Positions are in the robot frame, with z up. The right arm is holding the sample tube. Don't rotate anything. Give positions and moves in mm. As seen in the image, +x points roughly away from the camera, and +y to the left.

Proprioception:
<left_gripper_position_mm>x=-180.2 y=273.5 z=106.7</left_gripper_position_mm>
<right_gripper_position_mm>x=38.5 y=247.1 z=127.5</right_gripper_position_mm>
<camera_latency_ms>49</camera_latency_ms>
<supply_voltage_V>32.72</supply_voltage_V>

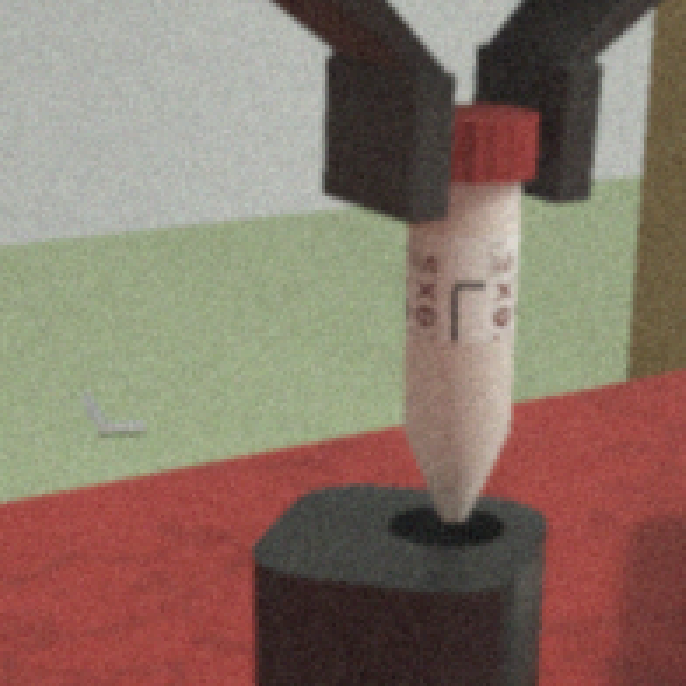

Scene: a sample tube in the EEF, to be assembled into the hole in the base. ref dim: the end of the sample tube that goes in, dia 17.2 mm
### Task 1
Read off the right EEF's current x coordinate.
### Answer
38.5
